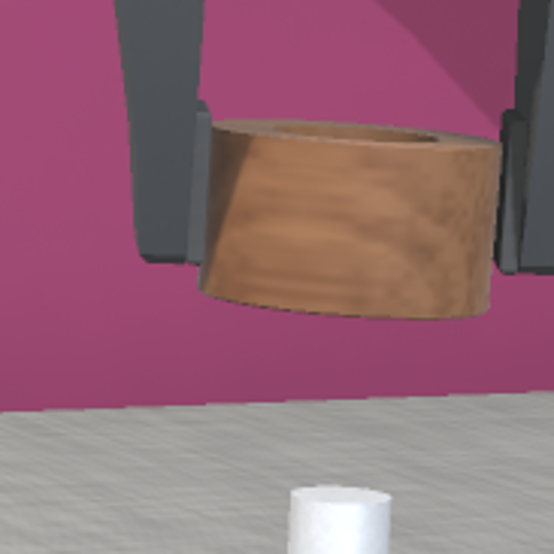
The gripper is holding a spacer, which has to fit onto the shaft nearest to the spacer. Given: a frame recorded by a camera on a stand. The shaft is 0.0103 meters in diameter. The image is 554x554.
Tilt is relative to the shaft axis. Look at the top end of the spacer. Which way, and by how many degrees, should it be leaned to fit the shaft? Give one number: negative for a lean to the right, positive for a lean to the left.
+1.8°

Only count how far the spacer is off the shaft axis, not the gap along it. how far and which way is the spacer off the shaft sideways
1 mm left

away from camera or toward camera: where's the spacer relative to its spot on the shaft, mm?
away from camera, 6 mm

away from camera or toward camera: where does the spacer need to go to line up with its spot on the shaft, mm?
toward camera, 6 mm
